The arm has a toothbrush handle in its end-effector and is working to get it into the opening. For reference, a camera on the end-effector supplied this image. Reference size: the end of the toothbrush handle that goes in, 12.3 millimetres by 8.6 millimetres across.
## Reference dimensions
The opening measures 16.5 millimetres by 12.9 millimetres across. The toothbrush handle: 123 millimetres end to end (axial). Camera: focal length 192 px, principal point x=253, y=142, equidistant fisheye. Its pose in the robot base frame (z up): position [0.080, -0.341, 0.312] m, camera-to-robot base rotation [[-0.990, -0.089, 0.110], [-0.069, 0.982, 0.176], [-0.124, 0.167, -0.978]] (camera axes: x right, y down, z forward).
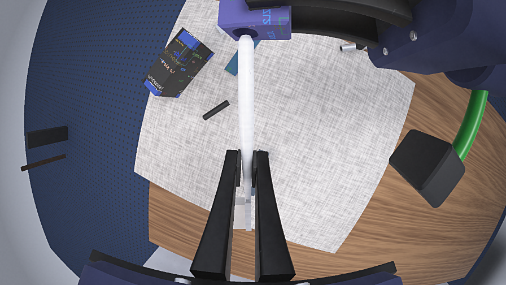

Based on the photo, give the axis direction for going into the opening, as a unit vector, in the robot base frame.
[0.03, -1.00, 0.04]
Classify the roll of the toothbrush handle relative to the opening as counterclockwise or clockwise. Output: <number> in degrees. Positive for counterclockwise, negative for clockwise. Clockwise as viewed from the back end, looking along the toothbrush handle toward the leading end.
-14.3
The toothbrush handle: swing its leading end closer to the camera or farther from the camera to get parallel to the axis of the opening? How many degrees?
farther, 3.9°
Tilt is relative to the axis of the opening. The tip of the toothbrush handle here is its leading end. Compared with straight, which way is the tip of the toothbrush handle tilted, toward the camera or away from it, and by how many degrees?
Toward the camera, 3.9°
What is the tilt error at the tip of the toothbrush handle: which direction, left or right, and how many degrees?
Left, 2.4°
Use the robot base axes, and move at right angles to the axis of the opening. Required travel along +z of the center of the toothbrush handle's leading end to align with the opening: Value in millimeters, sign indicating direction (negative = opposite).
+3.8
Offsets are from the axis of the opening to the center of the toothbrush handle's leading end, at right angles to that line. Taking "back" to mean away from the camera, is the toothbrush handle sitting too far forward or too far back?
too far back
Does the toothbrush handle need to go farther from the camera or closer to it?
Closer to the camera, by 3.8 mm.
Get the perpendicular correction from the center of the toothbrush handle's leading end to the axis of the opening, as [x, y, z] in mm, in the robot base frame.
[-0.5, 0.2, 3.8]
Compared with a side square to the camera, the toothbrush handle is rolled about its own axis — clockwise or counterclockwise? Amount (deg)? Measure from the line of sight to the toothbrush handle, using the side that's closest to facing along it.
counterclockwise, 1.1°
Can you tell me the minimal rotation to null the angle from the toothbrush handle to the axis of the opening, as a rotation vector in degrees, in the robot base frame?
[4, 0, -2]
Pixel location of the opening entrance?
x=245, y=33
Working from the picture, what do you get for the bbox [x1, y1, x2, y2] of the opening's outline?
[232, 28, 258, 38]
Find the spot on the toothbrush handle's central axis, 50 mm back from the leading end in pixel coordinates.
x=246, y=125
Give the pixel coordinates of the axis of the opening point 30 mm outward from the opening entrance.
x=243, y=88
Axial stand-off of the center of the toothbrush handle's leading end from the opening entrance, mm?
0.5 mm
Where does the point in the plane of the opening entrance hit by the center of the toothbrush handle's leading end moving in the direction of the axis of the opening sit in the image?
x=245, y=35
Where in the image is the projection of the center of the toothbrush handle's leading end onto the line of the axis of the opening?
x=245, y=34
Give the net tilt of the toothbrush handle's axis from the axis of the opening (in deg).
4.6°
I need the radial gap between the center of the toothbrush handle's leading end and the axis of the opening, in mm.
3.8 mm
